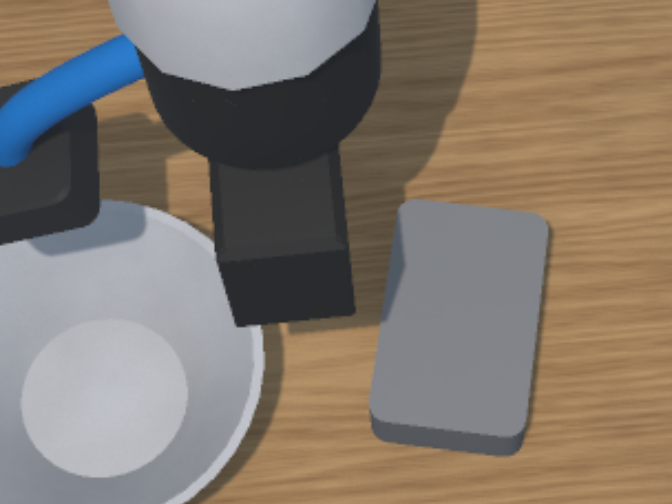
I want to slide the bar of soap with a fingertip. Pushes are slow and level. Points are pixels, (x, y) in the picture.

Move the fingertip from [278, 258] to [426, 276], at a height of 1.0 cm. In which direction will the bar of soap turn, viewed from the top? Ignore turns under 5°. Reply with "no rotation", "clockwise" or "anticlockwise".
clockwise
